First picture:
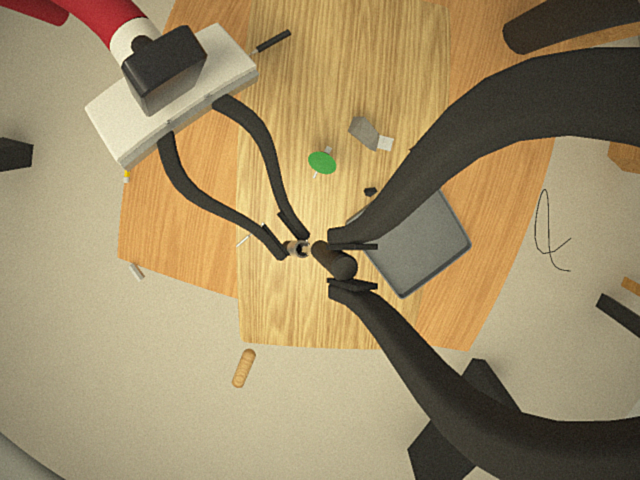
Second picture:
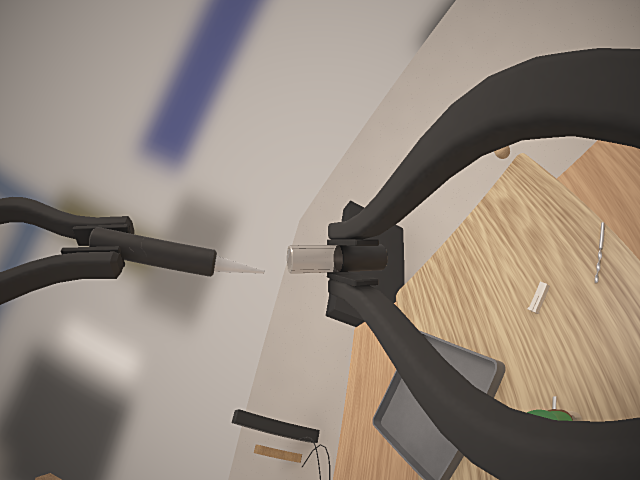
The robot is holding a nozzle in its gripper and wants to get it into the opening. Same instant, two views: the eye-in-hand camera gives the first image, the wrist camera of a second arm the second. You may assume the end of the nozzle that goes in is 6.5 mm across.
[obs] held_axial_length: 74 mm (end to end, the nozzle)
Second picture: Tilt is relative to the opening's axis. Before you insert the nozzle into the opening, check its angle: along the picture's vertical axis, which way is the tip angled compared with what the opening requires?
Down
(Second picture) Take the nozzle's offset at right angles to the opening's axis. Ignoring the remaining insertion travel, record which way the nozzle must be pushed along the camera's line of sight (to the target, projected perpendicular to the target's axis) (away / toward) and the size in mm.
Toward, 1.1 mm
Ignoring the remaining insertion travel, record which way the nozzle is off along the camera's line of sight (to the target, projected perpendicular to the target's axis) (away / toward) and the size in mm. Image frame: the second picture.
Away, 1.1 mm
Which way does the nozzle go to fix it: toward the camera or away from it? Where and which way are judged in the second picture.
Toward the camera, 1.1 mm.
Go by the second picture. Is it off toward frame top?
No
